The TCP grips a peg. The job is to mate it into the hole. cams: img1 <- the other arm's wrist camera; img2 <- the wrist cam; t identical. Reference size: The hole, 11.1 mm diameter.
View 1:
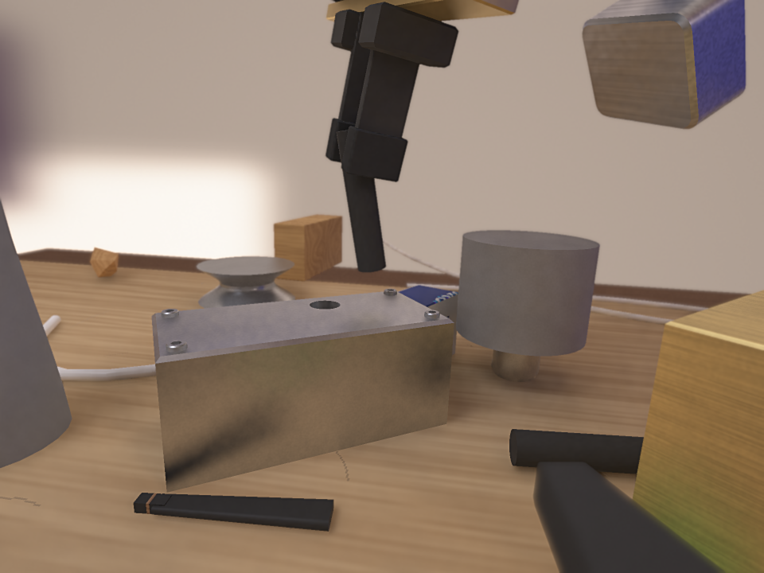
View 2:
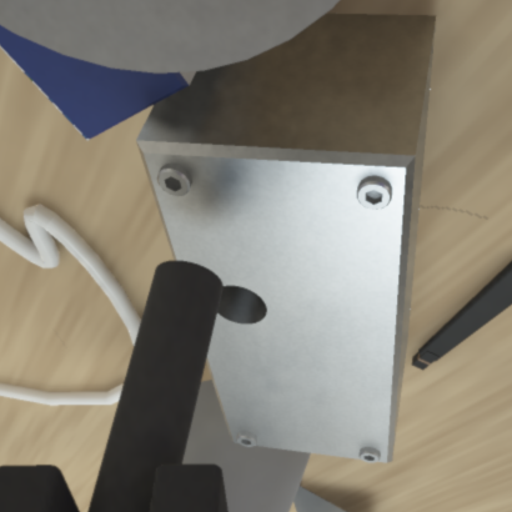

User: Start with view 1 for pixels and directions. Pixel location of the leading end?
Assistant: [372, 267]

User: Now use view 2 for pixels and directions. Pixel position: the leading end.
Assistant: [189, 279]

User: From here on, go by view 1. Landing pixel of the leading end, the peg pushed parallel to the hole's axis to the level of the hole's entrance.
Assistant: [371, 298]

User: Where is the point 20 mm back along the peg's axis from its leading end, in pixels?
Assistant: [364, 215]

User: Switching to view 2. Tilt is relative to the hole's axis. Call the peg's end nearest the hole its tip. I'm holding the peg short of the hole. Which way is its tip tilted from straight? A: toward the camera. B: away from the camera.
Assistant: A

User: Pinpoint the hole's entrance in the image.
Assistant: [238, 305]

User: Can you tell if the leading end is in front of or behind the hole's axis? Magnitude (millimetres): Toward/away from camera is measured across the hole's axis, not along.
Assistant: In front, 17.2 mm

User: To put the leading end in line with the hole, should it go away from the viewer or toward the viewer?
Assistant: Away

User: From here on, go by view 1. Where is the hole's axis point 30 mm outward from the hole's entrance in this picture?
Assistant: [325, 221]

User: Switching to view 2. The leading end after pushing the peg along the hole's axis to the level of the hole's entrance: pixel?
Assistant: [208, 227]

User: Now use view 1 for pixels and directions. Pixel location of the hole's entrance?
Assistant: [324, 304]

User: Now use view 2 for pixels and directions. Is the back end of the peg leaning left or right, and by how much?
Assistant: Right, 5°

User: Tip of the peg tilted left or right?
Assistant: Left

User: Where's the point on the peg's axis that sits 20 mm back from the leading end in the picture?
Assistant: [159, 395]

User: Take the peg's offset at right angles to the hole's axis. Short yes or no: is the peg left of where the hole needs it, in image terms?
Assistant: Yes

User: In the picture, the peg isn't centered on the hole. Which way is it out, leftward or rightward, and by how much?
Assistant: Leftward, 9.4 mm
